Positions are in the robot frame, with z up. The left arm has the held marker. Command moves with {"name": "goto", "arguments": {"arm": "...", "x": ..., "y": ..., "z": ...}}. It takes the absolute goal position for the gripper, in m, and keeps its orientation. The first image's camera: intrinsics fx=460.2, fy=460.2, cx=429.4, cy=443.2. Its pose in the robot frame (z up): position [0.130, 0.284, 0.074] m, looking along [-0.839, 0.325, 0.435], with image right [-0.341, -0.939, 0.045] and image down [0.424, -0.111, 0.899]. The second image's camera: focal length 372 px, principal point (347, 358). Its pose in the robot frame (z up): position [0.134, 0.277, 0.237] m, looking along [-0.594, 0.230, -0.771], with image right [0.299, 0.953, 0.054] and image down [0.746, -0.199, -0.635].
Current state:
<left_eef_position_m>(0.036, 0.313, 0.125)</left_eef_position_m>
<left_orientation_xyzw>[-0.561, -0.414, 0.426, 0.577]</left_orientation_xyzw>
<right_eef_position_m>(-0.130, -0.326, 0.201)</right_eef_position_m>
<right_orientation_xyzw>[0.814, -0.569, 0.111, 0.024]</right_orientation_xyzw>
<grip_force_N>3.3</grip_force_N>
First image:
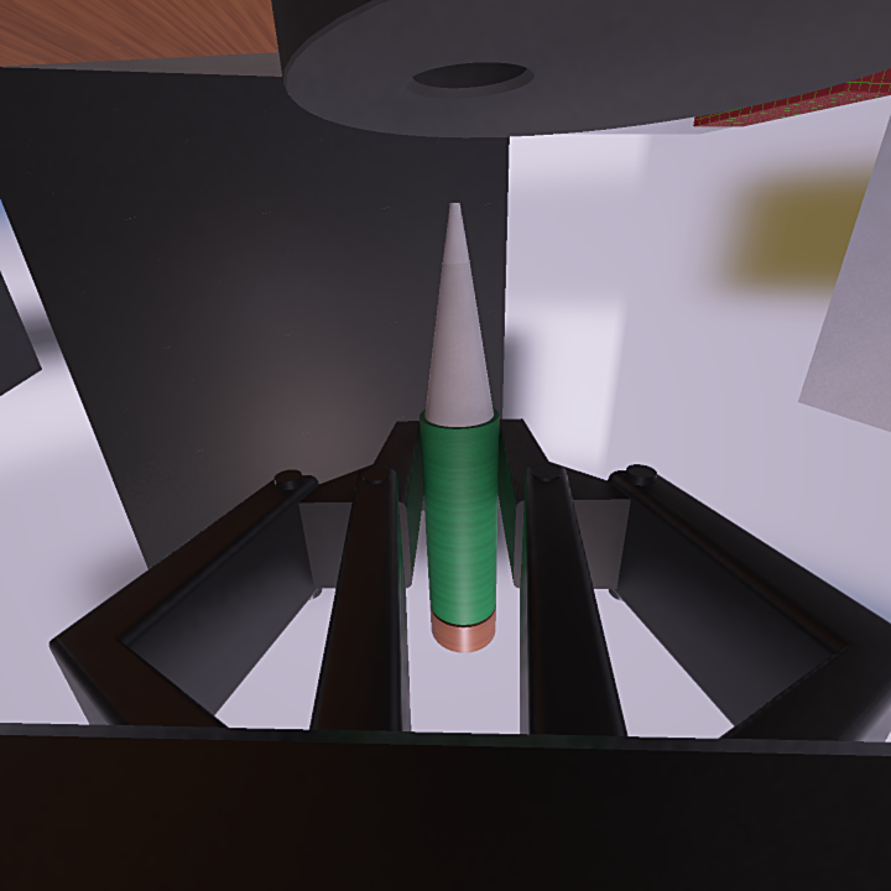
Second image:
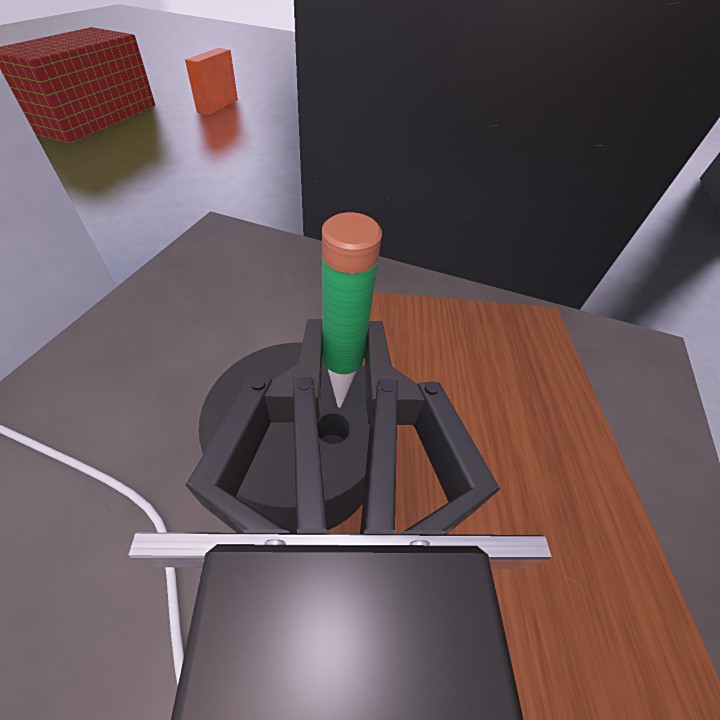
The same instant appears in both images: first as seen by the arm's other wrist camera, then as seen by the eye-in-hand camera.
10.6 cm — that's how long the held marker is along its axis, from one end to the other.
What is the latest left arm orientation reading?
[-0.561, -0.414, 0.426, 0.577]
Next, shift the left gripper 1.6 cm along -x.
{"name": "goto", "arguments": {"arm": "left", "x": 0.020, "y": 0.313, "z": 0.125}}
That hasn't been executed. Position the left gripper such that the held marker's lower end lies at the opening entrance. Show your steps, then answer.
Now at (0.036, 0.313, 0.125)
Move by (0.002, -0.003, -0.018)
x: 0.036 + 0.002 = 0.038
y: 0.313 - 0.003 = 0.310
z: 0.125 - 0.018 = 0.107
Answer: {"name": "goto", "arguments": {"arm": "left", "x": 0.038, "y": 0.310, "z": 0.107}}
